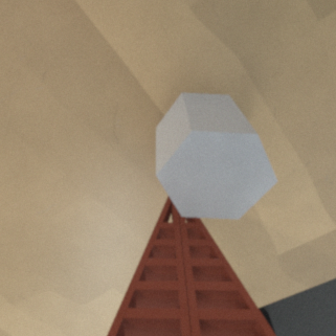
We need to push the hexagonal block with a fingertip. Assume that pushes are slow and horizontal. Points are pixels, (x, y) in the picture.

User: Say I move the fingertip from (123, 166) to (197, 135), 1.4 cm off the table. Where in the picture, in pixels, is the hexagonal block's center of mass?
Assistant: (207, 150)

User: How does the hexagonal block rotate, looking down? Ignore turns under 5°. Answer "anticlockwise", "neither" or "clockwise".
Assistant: clockwise
